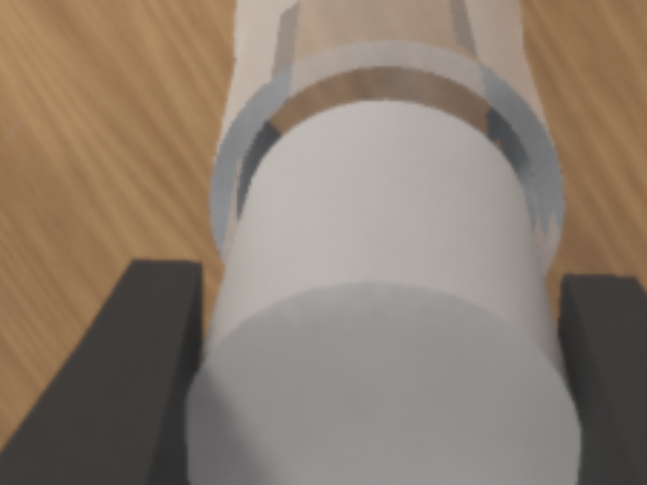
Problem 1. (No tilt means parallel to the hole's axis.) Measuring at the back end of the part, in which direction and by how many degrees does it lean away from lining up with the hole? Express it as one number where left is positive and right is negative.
+2°

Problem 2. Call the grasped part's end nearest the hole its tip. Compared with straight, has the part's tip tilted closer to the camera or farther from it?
Closer to the camera.

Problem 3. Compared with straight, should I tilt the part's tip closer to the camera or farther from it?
Farther from the camera.
